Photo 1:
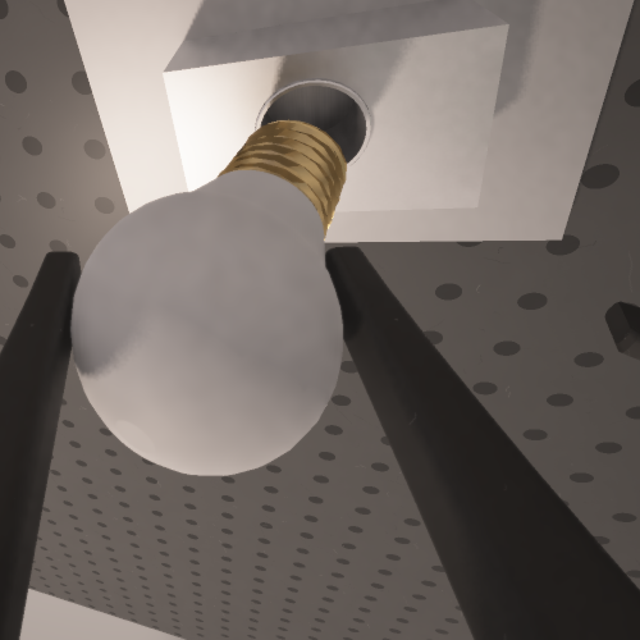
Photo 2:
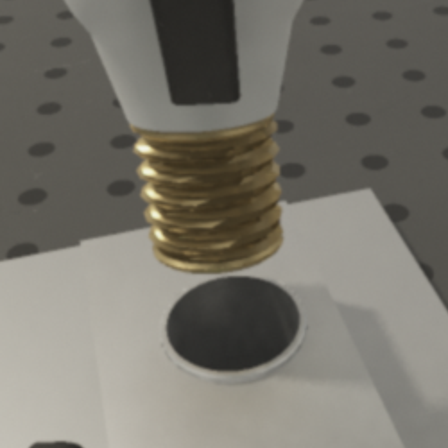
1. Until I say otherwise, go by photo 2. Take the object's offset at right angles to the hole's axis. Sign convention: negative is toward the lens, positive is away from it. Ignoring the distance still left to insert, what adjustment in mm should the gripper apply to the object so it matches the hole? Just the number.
-4.8
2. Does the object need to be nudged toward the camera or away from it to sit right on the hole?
Toward it
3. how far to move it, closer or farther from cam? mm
closer, 4.8 mm
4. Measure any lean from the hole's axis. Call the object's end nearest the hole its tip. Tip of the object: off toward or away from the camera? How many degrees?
Toward, 16°
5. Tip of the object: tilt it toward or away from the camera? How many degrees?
Away, 16°
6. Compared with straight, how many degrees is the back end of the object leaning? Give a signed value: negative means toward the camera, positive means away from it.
+16°
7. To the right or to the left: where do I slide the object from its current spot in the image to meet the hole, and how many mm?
To the right, 1.0 mm
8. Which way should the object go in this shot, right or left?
It should go right.
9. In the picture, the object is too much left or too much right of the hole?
Too much left
